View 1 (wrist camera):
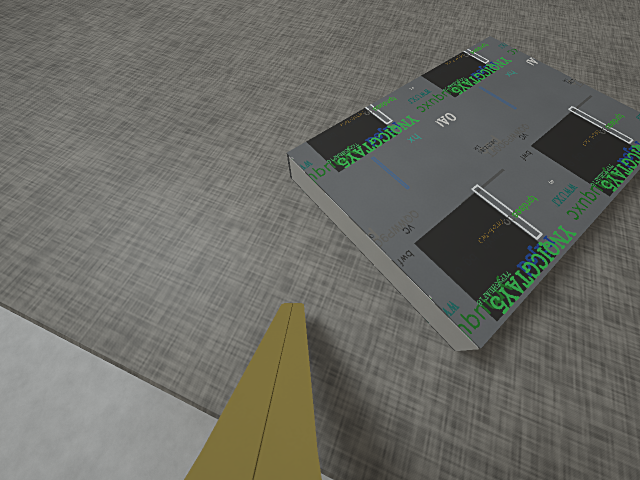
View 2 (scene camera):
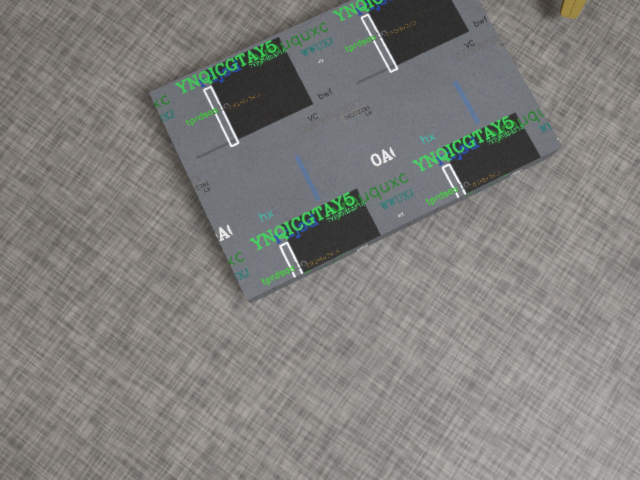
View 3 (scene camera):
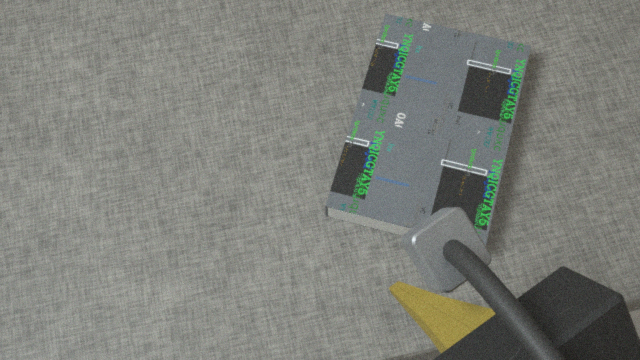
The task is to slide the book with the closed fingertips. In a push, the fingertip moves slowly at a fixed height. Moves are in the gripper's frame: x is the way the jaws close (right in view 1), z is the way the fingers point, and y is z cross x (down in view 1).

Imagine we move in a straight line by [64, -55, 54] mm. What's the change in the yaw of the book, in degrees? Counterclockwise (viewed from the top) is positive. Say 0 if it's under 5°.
-8

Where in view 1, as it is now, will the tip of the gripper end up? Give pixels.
[414, 167]
